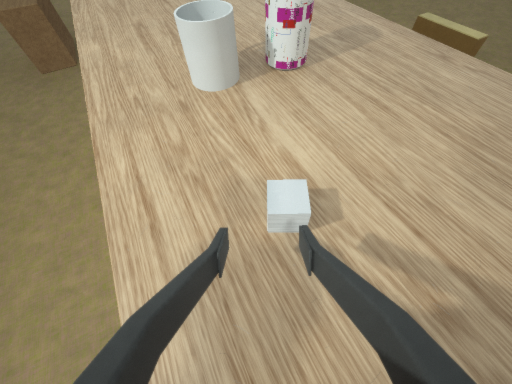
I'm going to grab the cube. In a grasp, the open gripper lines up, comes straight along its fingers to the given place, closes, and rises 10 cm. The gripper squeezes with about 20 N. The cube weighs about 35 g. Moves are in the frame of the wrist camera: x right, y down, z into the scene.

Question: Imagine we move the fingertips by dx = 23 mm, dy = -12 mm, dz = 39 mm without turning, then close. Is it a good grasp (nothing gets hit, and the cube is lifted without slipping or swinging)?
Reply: Yes.

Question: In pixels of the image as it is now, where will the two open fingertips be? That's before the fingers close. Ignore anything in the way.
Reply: (262, 213) and (318, 211)

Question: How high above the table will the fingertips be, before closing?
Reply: 30 mm

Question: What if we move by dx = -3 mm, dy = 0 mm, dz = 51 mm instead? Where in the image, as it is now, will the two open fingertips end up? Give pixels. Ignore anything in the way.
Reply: (231, 226) and (284, 224)

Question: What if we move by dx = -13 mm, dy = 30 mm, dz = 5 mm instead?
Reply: (209, 280) and (277, 279)

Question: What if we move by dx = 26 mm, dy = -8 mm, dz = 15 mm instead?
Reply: (268, 221) and (332, 220)

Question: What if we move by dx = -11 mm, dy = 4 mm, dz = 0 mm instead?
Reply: (210, 244) and (280, 242)

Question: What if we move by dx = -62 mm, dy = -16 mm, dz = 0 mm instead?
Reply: (131, 213) and (201, 211)

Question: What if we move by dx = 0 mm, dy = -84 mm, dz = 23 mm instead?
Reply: (232, 117) and (293, 115)

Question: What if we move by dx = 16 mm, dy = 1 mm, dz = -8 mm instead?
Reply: (252, 241) and (327, 239)

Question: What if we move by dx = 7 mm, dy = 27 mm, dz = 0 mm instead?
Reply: (238, 279) and (309, 278)
